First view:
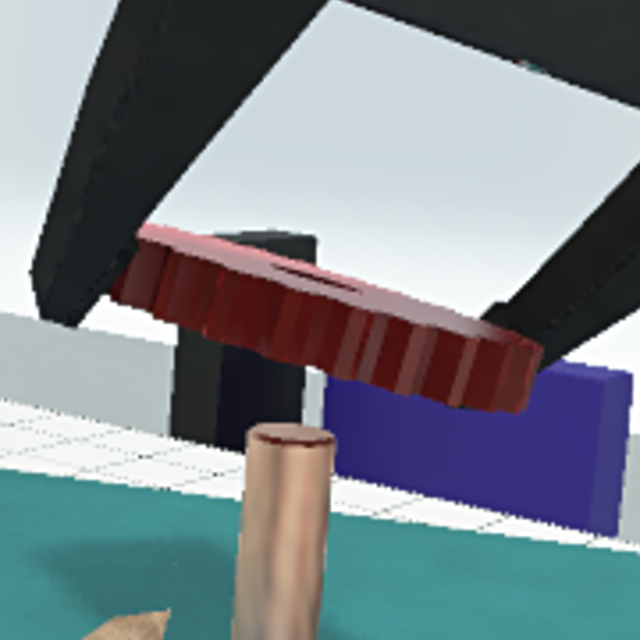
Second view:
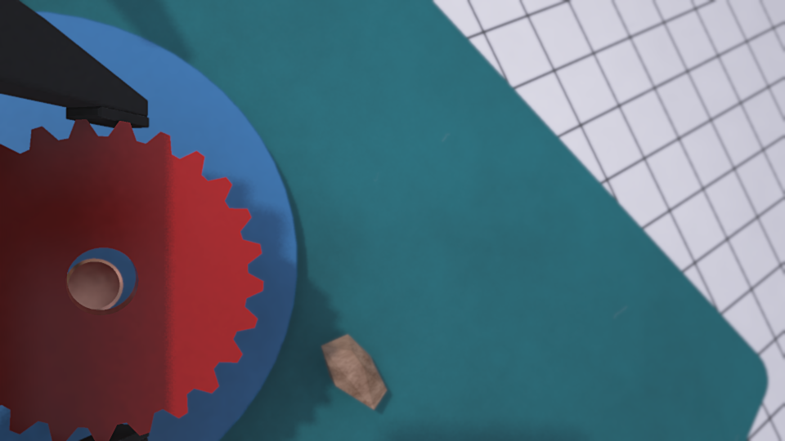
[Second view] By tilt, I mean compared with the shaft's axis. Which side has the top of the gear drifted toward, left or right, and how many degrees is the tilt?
Left, 3°
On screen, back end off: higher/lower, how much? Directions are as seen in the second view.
Lower, 12°
